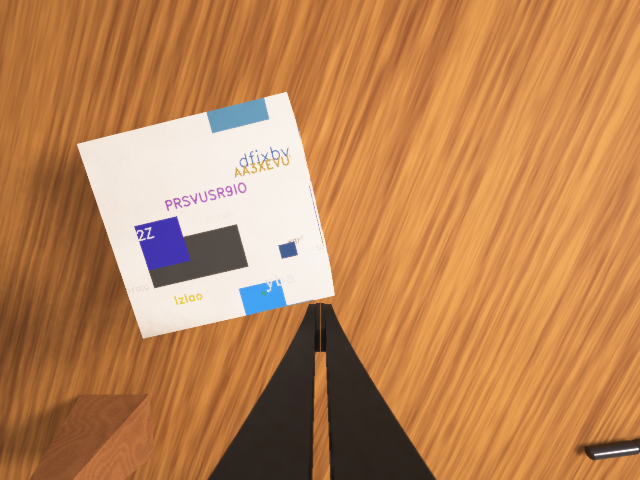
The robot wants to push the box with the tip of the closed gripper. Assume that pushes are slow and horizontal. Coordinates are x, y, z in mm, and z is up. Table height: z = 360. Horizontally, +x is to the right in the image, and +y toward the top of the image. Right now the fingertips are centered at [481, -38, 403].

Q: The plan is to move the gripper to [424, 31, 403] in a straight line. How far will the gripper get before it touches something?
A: About 10 mm
